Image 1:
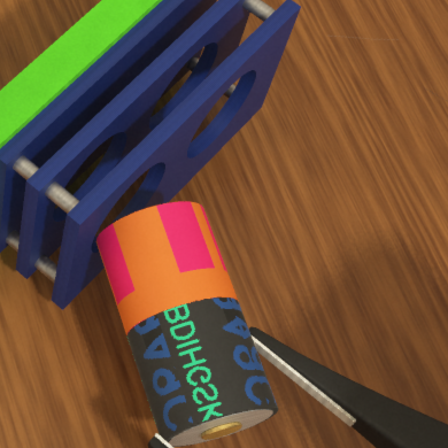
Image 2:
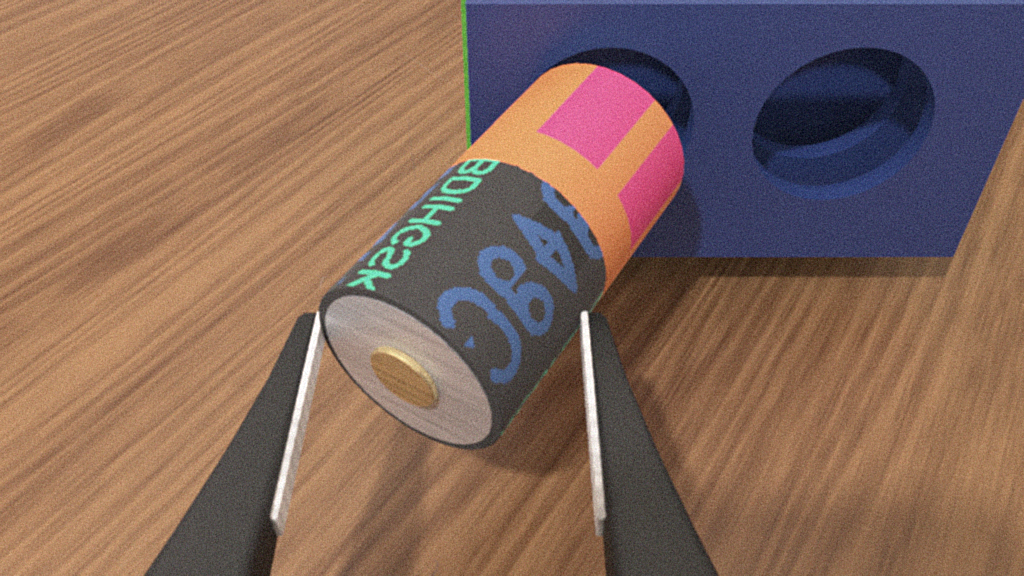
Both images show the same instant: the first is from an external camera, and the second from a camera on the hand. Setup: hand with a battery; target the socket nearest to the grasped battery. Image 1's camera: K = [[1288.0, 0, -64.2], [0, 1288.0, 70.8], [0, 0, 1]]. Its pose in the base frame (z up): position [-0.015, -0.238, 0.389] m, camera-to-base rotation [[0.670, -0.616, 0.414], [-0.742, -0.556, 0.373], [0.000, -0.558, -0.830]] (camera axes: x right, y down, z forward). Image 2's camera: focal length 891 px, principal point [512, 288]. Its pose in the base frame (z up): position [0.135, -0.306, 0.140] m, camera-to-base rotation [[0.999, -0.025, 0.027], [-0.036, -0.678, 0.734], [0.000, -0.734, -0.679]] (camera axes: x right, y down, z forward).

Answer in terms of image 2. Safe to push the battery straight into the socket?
No. Swing the battery's back end 32 deg right, pivoting on its tip. Move the battery 0.09 cm right and 0.27 cm away from the camera. Then slide it straight in.
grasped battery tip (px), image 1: [149, 225]
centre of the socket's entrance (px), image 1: [128, 207]
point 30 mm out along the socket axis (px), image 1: [208, 271]
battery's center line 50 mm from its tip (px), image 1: [206, 389]
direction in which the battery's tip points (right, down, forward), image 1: [-0.24, -0.85, 0.46]
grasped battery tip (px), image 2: [601, 143]
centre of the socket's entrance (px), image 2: [604, 128]
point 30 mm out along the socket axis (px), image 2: [618, 226]
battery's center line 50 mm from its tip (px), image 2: [448, 323]
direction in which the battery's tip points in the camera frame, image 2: [0.52, -0.64, 0.56]
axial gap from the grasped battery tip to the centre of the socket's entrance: 0.87 cm
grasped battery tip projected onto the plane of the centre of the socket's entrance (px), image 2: [598, 117]
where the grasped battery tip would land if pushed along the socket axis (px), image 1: [126, 207]
